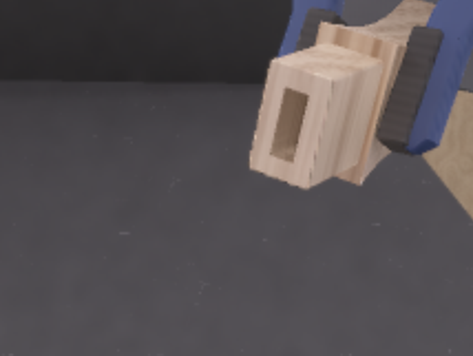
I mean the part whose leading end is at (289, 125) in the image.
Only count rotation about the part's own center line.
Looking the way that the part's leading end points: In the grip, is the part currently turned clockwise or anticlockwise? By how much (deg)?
Anticlockwise, 6.3°
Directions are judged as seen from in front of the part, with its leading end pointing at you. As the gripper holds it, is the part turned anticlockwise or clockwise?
Clockwise
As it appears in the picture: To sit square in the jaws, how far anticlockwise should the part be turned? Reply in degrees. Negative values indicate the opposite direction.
+6.3
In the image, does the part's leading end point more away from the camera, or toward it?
Toward
